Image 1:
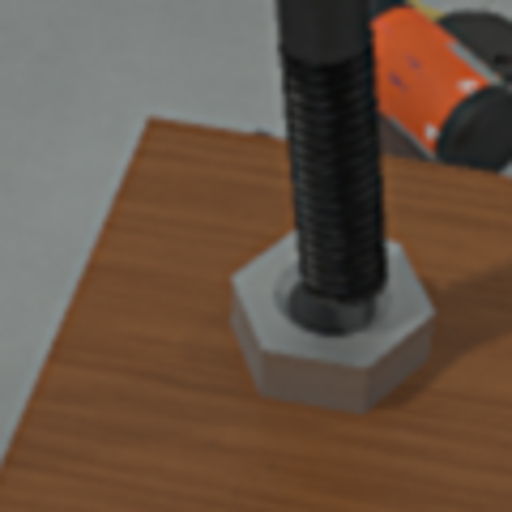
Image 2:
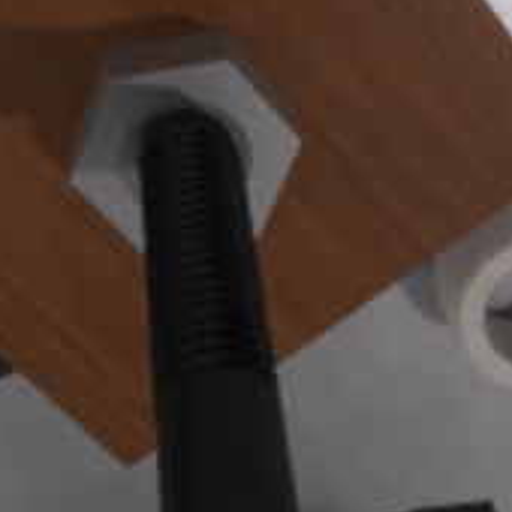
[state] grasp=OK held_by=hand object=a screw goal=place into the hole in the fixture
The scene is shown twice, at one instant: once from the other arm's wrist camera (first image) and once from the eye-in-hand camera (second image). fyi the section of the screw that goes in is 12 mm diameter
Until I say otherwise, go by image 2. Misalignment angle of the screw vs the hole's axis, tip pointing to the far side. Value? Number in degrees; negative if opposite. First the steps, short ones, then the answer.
If it were straight, the screw would be seen about 28° from end-on
It's seen about 37° from end-on
Its tail end leans 37 - 28 = 9° to the far side, so its tip points to the near side
Final answer: -9
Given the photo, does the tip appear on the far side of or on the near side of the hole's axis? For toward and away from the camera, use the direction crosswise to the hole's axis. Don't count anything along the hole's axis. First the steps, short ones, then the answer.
Image 2: tip at [190, 161], hole at [185, 161]
Image 1: tip at [345, 281], hole at [332, 294]
Let g be the gap along the axis, d the offset away from image 2's camera, and s the offset to the right in image 2
s ≈ 0.5 mm
In image 2 it looks 0.0 mm out along the axis: 0.48 g + 0.88 d = 0.0
In image 1 it looks 1.8 mm out along the axis: 0.7 g + 0.48 d - 0.53 s = 1.8
Solving: g = 4.7 mm, d = -2.6 mm
Final answer: near side
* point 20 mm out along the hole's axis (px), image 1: [339, 185]
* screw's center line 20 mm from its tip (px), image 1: [335, 157]
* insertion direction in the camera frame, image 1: [-0.08, 0.71, 0.70]
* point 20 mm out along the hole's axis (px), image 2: [195, 251]
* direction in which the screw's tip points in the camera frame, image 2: [-0.06, -0.54, 0.84]
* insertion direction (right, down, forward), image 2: [-0.05, -0.40, 0.91]
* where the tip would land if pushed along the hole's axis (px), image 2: [188, 142]
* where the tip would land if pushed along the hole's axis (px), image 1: [343, 306]
